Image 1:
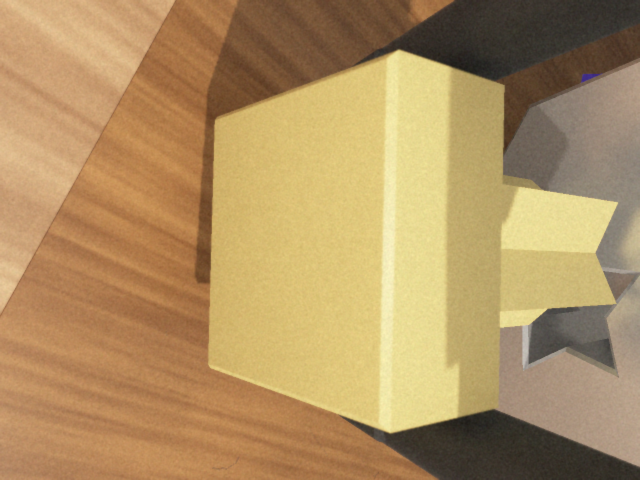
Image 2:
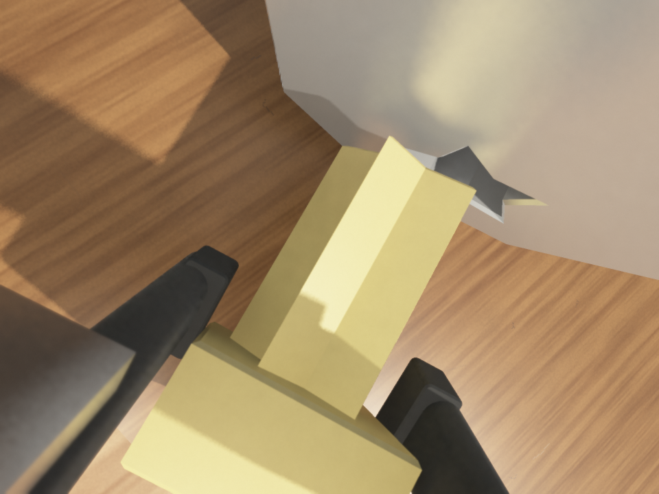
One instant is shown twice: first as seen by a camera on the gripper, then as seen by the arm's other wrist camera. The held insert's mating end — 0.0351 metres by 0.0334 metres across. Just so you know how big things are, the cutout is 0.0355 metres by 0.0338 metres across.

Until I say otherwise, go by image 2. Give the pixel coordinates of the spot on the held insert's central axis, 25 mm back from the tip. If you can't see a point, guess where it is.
(360, 267)
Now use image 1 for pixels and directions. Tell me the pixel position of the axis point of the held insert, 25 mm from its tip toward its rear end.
(488, 249)
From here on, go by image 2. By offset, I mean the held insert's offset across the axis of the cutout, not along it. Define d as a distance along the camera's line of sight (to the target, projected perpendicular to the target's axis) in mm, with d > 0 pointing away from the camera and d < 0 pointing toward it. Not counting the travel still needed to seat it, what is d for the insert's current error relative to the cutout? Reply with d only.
-4.6
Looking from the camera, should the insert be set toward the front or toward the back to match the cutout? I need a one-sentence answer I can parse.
It should be set toward the back.
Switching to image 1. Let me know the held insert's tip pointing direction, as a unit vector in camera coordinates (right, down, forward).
[0.79, 0.03, 0.61]
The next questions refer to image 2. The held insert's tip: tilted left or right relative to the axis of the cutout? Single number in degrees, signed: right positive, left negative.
2
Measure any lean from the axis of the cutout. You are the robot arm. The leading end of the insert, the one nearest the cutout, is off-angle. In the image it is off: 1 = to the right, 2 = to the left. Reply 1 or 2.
1
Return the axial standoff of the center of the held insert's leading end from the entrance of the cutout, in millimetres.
5.7 mm
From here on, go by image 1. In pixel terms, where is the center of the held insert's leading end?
(553, 252)
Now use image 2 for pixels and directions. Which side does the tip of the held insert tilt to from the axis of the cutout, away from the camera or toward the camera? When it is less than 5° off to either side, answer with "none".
none
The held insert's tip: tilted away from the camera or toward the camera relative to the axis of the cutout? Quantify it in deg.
away, 1°
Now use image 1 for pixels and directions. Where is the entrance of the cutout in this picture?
(560, 304)
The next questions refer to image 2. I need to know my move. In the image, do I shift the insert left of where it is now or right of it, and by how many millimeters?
Right of it, 11.9 mm
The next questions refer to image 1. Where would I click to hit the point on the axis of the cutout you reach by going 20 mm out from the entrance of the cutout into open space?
(511, 309)
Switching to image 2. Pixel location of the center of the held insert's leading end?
(411, 176)
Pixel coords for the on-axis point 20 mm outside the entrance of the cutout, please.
(427, 254)
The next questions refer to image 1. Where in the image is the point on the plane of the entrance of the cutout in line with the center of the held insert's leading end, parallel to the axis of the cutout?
(566, 252)
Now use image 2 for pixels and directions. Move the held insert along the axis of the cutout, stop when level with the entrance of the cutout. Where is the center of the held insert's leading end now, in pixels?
(421, 155)
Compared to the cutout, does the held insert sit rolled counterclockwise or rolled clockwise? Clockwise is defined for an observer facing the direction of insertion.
counterclockwise
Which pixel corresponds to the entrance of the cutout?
(463, 183)
